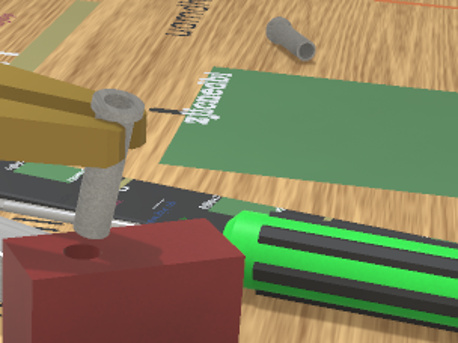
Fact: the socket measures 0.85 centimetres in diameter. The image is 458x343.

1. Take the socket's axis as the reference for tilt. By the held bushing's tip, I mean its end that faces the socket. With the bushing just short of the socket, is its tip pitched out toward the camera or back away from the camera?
Back away from the camera

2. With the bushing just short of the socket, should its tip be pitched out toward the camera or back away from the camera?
Out toward the camera

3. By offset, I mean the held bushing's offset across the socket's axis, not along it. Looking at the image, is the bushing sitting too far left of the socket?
No

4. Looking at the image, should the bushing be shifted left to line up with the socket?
Yes

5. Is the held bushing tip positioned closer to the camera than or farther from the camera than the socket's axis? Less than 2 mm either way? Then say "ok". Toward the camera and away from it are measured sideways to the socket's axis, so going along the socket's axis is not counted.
farther

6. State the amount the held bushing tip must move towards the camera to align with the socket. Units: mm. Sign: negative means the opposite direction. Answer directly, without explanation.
3

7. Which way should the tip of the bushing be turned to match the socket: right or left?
Right
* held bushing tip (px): [91, 228]
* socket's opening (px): [82, 251]
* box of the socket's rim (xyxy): [62, 244, 101, 259]
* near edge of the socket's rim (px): [82, 259]
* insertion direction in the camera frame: [-0.07, 0.90, 0.43]
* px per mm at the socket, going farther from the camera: 1.8
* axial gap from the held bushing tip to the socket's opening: 4 mm
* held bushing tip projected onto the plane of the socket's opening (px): [90, 246]
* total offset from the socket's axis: 4 mm
